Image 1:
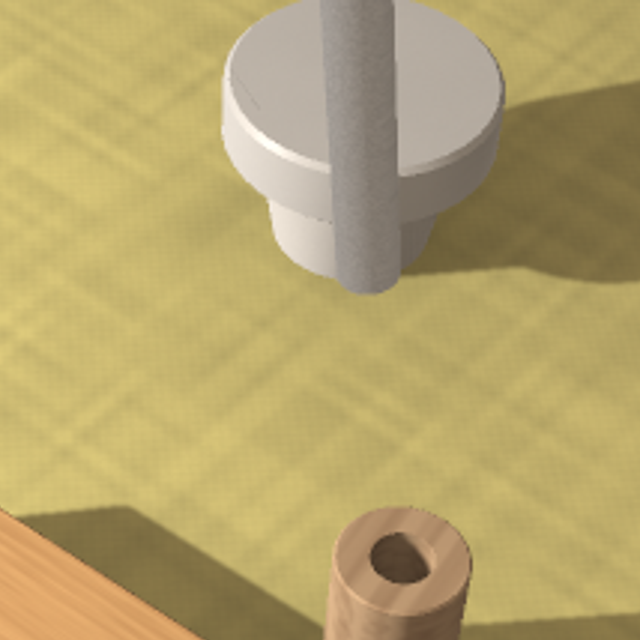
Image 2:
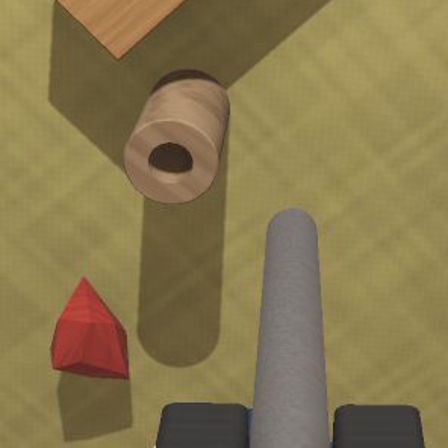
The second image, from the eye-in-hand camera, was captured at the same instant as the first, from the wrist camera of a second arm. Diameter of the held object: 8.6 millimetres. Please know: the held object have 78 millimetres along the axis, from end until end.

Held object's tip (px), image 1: [368, 277]
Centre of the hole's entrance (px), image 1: [402, 558]
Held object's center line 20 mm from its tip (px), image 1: [363, 160]
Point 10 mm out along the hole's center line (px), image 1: [409, 511]
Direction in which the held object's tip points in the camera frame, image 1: [0.08, 0.56, 0.83]
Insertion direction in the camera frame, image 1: [-0.03, 0.57, 0.82]
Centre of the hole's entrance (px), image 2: [170, 163]
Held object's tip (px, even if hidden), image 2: [292, 229]
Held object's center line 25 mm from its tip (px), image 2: [291, 303]
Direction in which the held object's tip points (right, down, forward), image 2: [-0.03, -0.20, 0.98]
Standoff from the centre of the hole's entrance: 29.2 mm
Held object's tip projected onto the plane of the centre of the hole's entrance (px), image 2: [293, 154]
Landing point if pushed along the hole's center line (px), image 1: [352, 426]
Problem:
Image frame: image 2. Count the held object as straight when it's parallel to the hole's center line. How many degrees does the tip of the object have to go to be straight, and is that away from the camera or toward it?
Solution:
7°, toward the camera
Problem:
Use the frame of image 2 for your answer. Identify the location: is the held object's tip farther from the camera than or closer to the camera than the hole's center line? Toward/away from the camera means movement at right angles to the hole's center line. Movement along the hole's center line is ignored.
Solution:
Closer
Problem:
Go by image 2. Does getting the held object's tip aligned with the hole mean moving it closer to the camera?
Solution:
No
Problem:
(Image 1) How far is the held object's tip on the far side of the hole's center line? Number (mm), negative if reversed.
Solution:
23.3
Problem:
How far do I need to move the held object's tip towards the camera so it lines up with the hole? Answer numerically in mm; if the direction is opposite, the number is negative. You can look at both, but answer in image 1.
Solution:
23.3
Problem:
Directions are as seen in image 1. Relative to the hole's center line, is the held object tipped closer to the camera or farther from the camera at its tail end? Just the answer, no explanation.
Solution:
Closer
